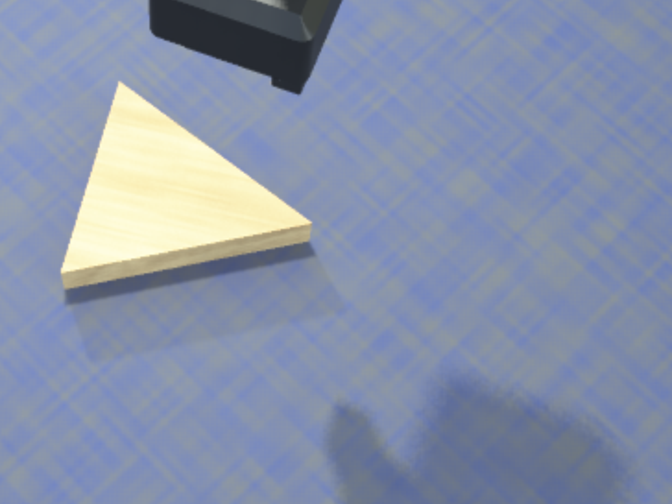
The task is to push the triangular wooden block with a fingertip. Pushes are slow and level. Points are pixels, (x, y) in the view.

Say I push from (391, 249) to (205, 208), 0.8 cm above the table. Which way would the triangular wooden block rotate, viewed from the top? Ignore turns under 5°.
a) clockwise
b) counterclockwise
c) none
c
